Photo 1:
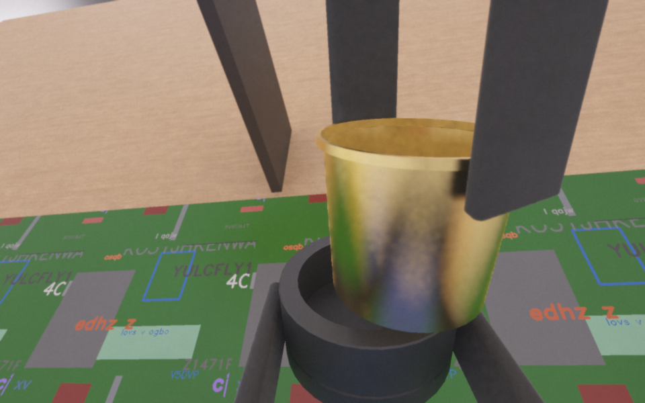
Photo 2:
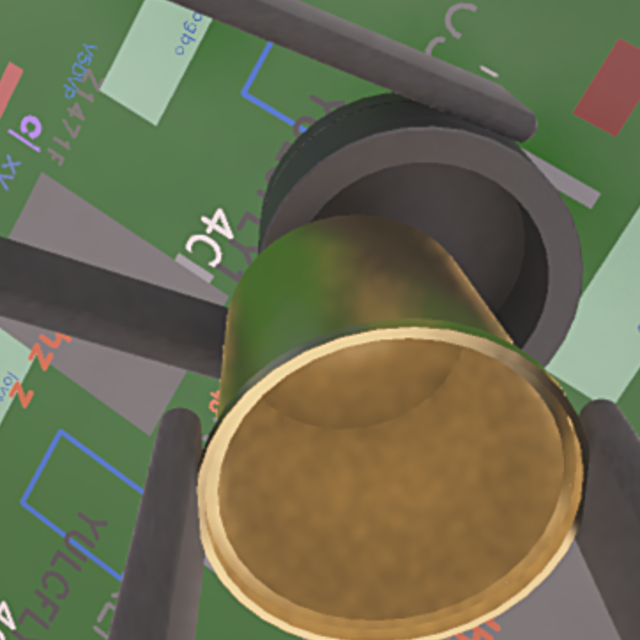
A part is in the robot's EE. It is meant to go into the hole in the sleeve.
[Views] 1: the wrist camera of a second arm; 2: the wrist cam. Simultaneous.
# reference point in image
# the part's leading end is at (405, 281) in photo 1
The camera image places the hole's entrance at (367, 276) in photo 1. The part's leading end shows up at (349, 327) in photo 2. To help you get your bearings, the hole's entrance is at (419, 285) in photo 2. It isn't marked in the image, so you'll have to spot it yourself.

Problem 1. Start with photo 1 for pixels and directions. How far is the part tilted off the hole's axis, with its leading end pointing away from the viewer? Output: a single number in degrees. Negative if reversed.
-6
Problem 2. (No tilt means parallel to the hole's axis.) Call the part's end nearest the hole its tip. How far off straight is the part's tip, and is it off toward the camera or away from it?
6°, toward the camera
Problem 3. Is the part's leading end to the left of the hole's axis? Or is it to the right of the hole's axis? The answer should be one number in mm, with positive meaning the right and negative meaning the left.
10
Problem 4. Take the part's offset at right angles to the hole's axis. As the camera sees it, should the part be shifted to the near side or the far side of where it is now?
the far side
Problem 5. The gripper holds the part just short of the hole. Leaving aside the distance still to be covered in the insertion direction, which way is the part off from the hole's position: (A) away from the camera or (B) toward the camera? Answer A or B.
B
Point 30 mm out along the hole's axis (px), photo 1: (369, 180)
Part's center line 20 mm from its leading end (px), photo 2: (370, 404)
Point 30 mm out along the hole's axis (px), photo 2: (451, 384)
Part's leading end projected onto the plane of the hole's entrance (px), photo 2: (348, 315)
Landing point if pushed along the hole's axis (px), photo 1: (405, 294)
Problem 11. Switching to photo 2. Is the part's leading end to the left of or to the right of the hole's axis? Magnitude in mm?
12 mm left
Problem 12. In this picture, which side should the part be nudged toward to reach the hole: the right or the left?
It should be nudged toward the right.
